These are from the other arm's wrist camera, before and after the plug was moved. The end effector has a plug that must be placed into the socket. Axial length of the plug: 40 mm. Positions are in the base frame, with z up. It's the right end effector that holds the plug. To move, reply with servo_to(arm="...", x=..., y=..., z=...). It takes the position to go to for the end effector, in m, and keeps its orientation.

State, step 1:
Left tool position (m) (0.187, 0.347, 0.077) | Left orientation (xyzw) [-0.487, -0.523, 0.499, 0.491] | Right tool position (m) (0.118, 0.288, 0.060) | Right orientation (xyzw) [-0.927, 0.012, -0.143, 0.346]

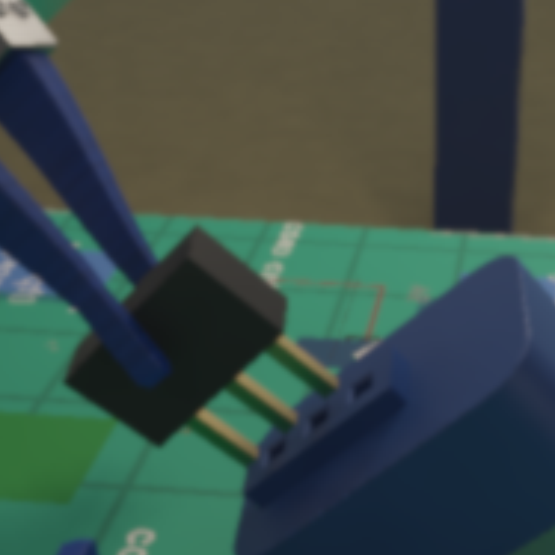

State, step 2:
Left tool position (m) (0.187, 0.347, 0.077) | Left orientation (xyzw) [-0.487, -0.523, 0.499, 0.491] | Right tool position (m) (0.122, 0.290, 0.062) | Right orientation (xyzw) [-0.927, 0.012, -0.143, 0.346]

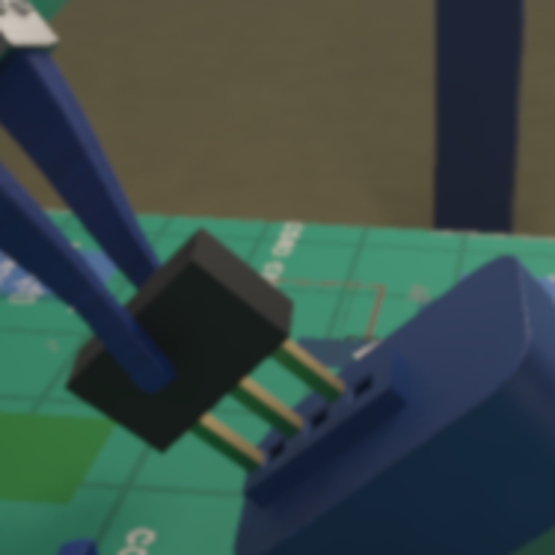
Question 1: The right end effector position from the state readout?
(0.122, 0.290, 0.062)

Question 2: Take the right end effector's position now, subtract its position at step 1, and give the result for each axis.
(0.004, 0.002, 0.002)

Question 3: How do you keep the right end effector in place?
servo_to(arm="right", x=0.122, y=0.290, z=0.062)
